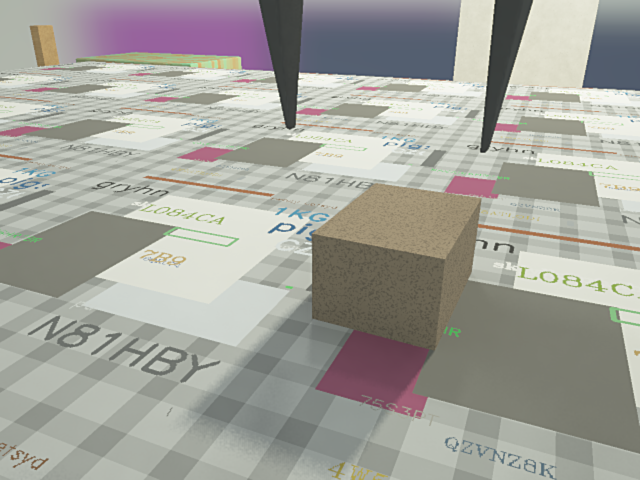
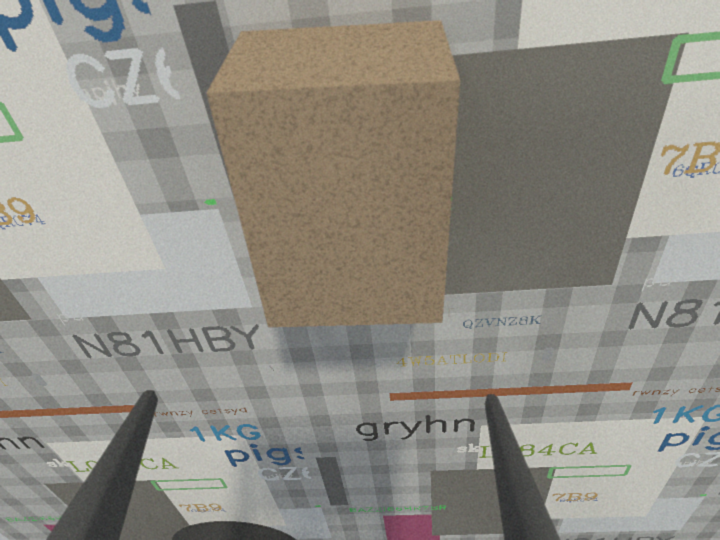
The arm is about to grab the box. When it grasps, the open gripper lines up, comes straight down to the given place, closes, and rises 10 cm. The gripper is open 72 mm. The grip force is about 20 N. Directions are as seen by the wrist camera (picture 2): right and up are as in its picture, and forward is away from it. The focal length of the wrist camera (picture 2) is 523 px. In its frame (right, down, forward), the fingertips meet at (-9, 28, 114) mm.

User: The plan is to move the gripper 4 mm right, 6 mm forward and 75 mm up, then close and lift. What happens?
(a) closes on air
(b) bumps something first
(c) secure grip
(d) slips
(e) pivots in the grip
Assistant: c

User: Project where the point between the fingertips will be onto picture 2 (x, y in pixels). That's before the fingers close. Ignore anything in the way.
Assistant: (338, 63)

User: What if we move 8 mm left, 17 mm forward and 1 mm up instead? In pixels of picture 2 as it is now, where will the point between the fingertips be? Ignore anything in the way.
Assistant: (295, 375)
